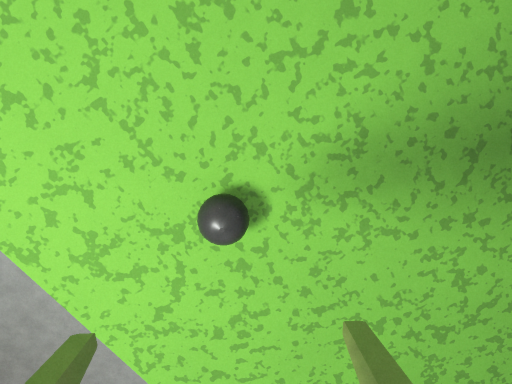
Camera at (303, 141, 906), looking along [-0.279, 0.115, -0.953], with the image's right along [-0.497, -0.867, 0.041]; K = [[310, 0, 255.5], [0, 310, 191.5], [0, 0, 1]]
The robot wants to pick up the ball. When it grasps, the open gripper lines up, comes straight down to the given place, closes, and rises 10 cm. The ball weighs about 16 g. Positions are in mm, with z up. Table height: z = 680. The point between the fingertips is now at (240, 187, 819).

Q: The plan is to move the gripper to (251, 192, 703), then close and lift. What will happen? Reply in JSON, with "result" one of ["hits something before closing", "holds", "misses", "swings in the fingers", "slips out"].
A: {"result": "slips out"}

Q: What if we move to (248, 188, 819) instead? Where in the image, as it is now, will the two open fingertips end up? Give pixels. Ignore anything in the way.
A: (79, 322) and (331, 310)

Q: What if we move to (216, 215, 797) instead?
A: (103, 364) and (293, 355)
